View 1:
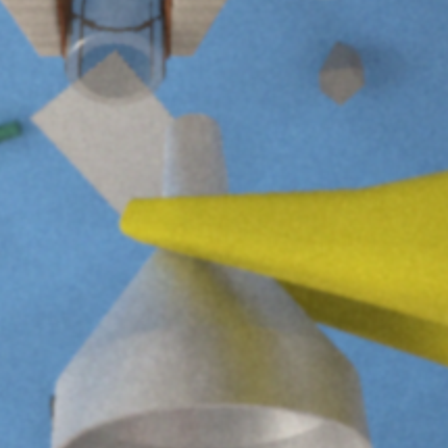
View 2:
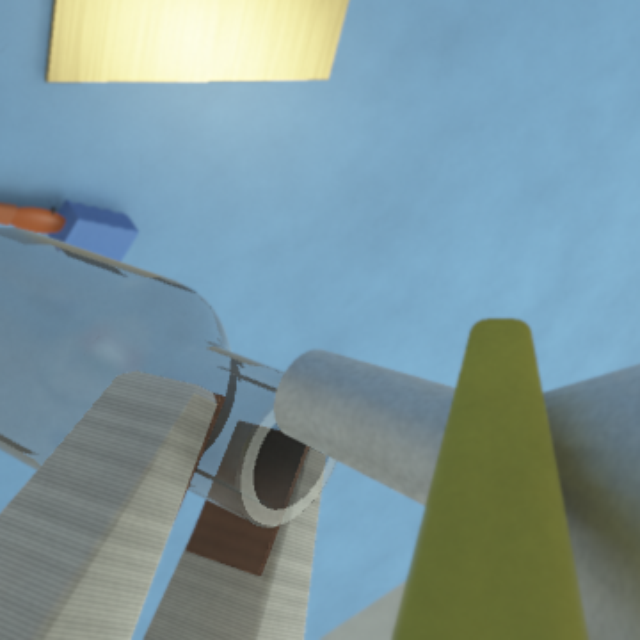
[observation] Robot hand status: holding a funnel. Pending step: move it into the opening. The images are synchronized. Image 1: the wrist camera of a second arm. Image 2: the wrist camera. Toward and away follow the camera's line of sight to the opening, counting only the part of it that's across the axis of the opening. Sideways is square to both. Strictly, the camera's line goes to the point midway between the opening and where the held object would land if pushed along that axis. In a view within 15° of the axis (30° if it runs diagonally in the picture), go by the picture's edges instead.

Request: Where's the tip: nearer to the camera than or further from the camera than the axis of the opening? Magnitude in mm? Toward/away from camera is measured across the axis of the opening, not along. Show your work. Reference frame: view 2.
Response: View 2: tip at (307, 392), opening at (294, 456)
View 1: tip at (193, 132), opening at (115, 71)
Let g be the gap along the axis, d the offset away from view 2's camera, and s the offset downward in view 2
s ≈ -7.0 mm
In view 2 it looks -1.8 mm out along the axis: 0.79 g + 0.62 d + 0.02 s = -1.8
In view 1 it looks 14.0 mm across the axis (right is positive): -1.0 d - 0.08 s = 14.0
Solving: g = 8.4 mm, d = -13.4 mm
=> nearer, 13.4 mm
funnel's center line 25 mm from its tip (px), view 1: (199, 250)
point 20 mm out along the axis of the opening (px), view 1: (113, 158)
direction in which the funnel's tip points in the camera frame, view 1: [0.00, -0.80, 0.59]
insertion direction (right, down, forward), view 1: [0.00, -0.81, 0.59]
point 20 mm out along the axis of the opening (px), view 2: (423, 513)
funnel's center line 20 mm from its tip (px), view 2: (456, 451)
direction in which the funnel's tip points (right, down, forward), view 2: [-0.84, -0.18, 0.51]
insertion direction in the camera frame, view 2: [-0.84, -0.18, 0.51]
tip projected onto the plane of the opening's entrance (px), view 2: (252, 371)
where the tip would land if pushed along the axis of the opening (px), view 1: (191, 97)
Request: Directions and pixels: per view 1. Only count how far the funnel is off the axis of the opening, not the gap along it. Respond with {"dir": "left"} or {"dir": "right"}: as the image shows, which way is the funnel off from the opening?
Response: {"dir": "right"}
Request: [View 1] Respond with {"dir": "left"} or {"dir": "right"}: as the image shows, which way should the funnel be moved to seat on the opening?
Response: {"dir": "left"}
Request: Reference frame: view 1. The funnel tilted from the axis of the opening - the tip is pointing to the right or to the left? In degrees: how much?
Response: 0°
